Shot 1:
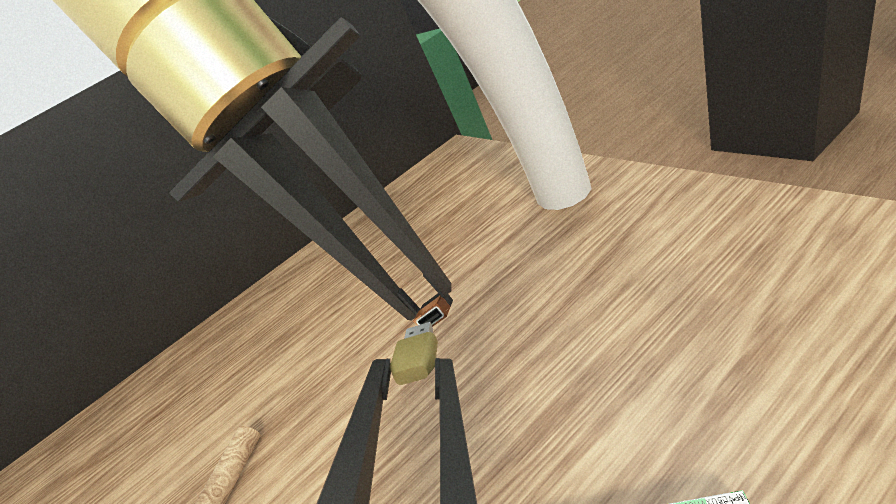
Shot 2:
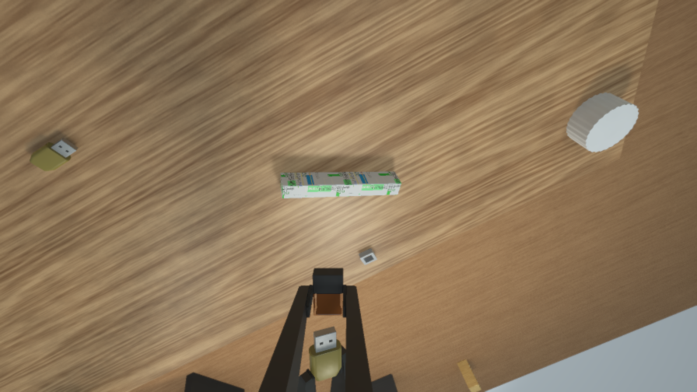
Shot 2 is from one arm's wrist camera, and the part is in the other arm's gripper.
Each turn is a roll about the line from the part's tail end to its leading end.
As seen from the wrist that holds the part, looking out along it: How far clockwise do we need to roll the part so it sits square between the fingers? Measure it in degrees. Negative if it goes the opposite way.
20
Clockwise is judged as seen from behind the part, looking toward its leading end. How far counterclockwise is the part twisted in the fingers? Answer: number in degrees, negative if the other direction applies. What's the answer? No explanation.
20
